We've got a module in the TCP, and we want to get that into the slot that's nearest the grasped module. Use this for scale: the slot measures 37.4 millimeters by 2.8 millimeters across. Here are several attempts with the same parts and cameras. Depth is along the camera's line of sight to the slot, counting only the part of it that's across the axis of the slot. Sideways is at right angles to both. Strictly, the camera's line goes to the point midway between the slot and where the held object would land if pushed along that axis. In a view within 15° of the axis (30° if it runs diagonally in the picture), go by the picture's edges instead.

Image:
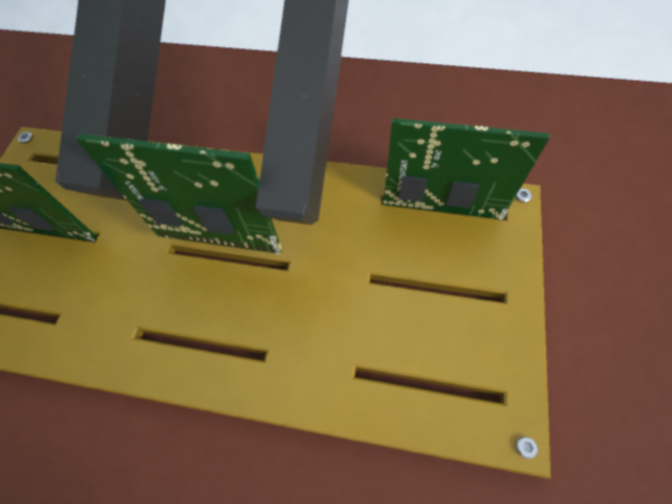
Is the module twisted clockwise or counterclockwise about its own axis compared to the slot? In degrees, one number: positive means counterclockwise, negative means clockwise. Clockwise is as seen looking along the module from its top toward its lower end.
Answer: 0

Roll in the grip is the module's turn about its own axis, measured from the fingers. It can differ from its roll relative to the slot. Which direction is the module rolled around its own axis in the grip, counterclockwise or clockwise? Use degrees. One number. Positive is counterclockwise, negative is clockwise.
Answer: 0

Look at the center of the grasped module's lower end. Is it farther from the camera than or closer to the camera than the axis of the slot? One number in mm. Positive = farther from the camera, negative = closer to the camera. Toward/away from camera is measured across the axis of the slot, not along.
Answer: 0.0

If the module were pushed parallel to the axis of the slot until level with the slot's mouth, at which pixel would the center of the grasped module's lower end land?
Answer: (227, 256)

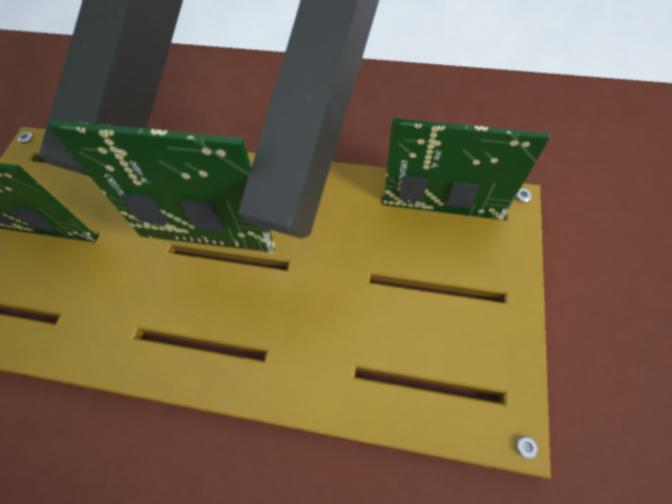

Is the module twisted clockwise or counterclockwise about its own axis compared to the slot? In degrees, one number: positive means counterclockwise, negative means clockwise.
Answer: 2

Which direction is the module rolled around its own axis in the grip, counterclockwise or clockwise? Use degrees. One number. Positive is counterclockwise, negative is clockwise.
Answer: 11

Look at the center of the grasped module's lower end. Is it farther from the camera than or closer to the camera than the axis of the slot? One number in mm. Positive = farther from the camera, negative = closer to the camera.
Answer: -2.7

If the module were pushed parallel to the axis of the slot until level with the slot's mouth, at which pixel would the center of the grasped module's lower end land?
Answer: (223, 267)

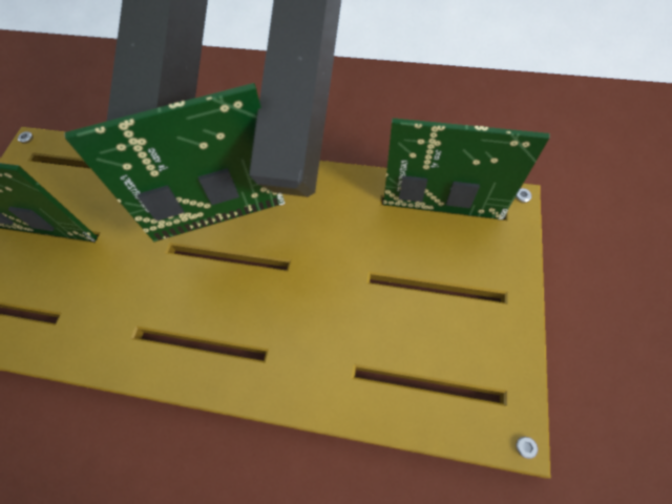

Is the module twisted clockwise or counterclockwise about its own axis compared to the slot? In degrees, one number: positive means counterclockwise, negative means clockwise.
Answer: 29

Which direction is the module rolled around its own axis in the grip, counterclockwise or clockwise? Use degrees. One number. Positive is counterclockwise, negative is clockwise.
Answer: 29

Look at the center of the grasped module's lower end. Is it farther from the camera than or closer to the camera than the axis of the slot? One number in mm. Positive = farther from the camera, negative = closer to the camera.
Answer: 2.4

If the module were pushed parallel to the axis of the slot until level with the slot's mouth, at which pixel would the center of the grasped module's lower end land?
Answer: (233, 245)

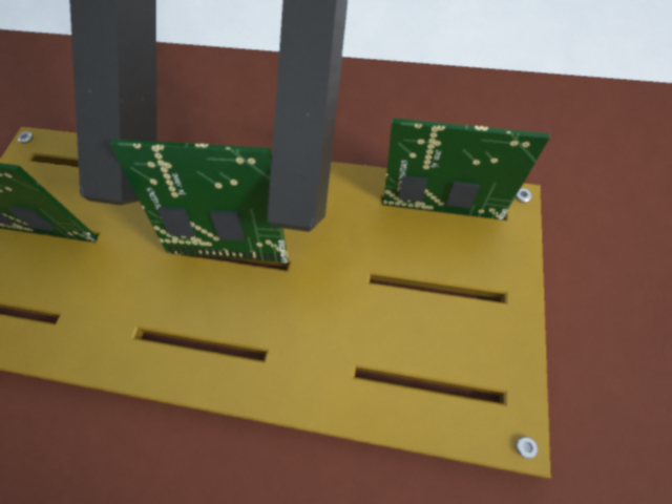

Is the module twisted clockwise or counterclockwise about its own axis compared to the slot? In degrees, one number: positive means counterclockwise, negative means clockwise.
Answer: 5

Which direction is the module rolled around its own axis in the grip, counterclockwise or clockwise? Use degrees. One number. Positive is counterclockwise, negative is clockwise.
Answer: 5

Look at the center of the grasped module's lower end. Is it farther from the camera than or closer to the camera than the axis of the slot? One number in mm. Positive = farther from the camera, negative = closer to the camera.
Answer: -0.6

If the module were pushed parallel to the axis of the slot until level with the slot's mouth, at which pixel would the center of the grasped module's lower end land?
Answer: (228, 257)

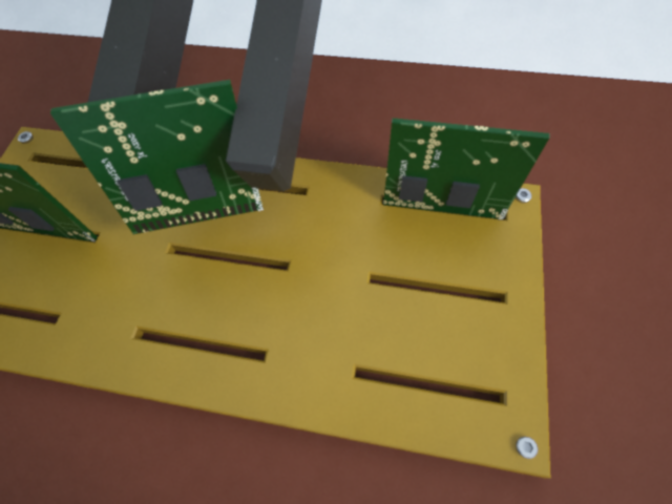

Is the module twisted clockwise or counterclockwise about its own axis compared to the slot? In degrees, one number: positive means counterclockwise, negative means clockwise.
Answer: 24

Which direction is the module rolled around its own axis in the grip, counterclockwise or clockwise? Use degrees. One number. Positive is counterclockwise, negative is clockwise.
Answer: 24

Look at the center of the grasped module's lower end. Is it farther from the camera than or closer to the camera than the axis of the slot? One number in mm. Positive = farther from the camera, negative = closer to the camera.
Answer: 8.1

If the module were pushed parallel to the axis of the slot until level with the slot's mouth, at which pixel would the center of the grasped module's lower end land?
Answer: (211, 239)

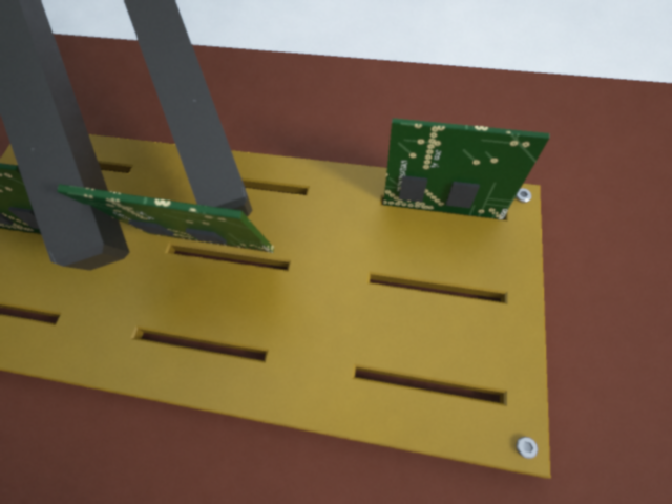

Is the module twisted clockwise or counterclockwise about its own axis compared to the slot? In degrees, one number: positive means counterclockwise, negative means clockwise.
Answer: 1

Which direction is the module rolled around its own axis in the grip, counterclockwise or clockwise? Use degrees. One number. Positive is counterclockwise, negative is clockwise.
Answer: -30

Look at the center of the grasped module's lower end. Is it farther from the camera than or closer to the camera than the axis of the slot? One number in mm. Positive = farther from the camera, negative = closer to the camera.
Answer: 2.5

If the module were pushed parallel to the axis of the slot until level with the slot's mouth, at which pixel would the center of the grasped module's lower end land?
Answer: (218, 253)

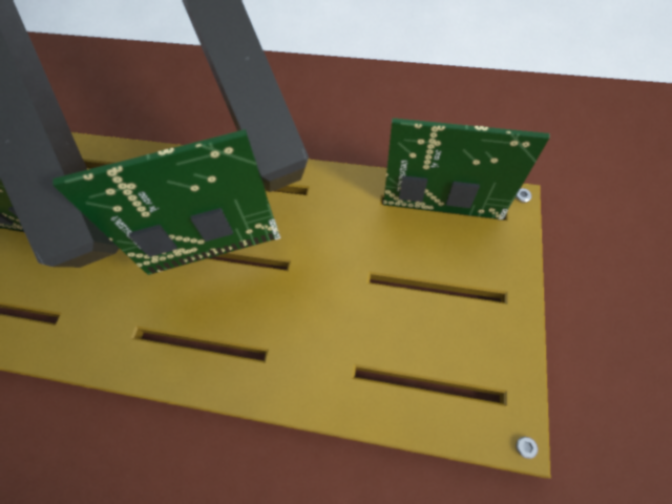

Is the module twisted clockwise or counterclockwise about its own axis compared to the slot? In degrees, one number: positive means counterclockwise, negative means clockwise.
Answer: 27

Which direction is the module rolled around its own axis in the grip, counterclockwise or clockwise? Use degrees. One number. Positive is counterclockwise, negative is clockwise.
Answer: -8

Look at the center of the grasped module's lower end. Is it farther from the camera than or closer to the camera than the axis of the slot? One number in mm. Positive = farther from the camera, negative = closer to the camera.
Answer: -4.3

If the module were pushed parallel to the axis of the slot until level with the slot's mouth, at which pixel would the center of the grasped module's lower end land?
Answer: (226, 271)

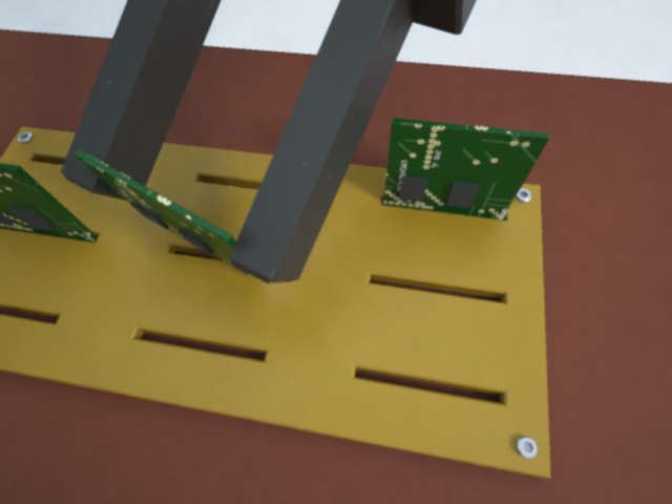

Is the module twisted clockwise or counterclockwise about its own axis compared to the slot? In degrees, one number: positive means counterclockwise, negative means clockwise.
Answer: -19

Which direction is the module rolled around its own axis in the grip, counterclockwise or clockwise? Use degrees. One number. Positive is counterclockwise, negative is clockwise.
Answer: -1

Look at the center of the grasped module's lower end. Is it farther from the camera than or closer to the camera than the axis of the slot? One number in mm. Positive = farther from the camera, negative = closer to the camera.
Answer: 4.6

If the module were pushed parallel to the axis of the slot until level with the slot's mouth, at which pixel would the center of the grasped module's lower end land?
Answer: (206, 253)
